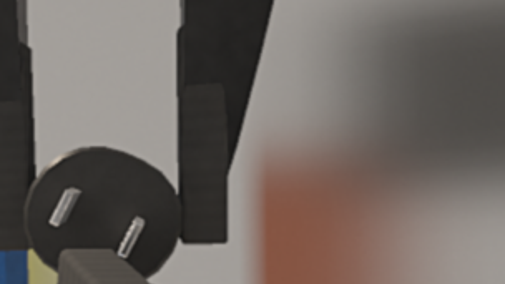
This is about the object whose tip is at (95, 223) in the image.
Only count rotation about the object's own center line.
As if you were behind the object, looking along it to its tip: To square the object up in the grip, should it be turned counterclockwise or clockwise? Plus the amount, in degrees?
28° clockwise

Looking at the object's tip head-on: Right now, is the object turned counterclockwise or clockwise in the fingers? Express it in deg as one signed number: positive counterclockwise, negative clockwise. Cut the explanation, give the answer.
-28

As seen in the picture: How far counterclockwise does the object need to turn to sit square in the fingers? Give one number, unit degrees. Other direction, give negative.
+28
